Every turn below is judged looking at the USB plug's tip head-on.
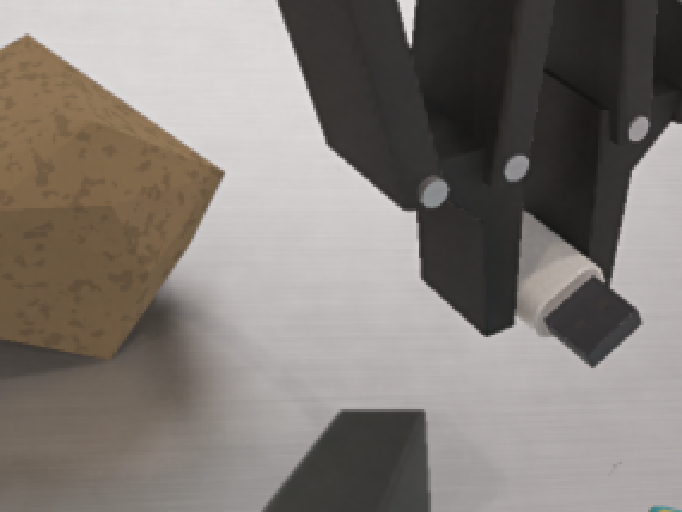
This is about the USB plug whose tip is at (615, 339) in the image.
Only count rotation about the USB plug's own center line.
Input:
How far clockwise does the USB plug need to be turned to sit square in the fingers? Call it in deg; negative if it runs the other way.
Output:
+27
